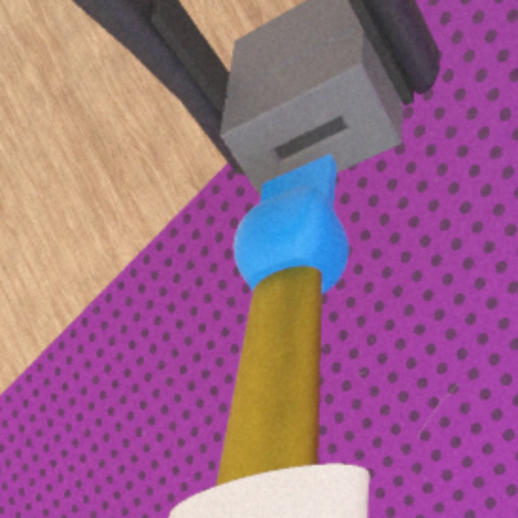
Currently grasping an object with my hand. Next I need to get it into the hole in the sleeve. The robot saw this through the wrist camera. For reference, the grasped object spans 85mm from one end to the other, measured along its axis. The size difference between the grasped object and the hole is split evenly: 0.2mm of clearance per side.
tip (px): (299, 173)
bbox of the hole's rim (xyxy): [273, 119, 347, 162]
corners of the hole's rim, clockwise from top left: (273, 151), (340, 119), (347, 130), (280, 162)
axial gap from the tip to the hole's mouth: 12 mm
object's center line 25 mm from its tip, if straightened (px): (286, 308)
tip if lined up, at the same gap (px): (304, 199)
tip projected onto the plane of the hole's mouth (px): (304, 114)
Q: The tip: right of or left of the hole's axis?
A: left
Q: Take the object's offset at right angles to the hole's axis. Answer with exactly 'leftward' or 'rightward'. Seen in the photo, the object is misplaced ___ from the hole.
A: leftward
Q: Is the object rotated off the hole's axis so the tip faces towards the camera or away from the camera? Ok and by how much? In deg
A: 0°
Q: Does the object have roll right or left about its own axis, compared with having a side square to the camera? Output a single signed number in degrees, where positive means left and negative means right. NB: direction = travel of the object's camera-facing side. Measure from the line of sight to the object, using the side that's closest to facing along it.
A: 32
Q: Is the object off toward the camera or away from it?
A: toward
